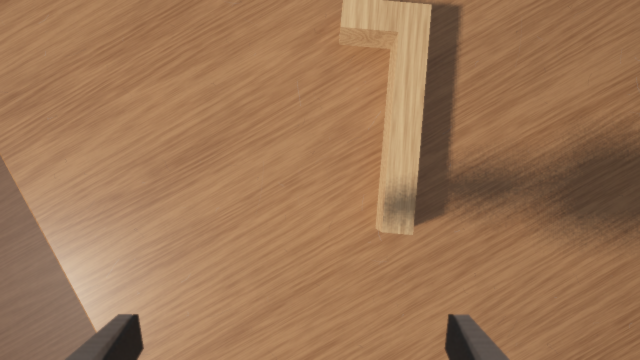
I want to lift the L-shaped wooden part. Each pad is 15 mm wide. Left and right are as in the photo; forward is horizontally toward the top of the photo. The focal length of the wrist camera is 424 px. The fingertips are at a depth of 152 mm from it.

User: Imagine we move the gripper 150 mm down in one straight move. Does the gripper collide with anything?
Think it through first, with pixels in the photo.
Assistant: Path of the gripper's tip: (293, 330) to (307, 263)
Height above the table: 145 mm to -5 mm
After 143 mm, a finger hits the table at (227, 274).
Answer: Yes

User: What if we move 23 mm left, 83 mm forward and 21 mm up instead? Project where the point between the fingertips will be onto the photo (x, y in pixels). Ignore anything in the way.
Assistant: (216, 86)

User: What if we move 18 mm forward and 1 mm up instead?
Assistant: (293, 280)

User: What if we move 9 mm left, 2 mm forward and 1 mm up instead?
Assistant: (268, 325)

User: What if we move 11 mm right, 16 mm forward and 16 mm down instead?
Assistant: (323, 277)
